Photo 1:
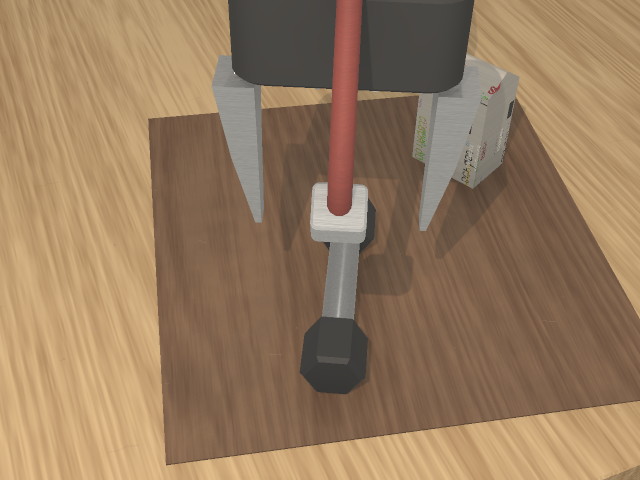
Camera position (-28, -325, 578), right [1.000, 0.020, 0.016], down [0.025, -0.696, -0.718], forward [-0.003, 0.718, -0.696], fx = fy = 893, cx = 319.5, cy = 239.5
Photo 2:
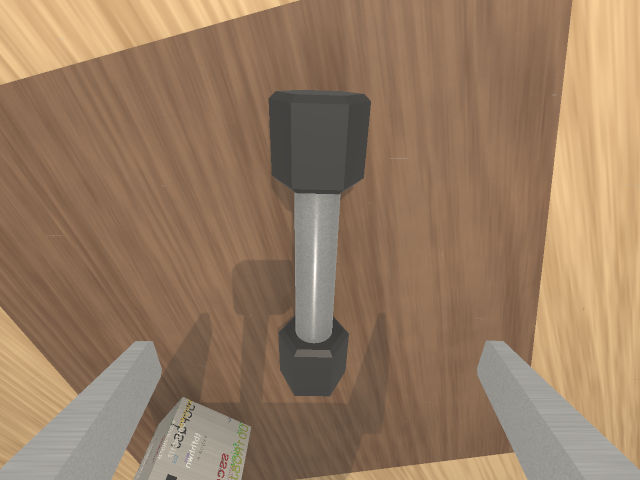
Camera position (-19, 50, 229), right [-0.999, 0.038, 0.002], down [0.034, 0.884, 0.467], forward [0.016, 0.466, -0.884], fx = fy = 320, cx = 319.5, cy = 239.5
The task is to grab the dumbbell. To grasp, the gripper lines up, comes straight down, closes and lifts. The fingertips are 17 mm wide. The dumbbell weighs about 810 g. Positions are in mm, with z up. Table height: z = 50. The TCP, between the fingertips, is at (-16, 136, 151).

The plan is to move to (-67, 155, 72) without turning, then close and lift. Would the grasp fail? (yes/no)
yes
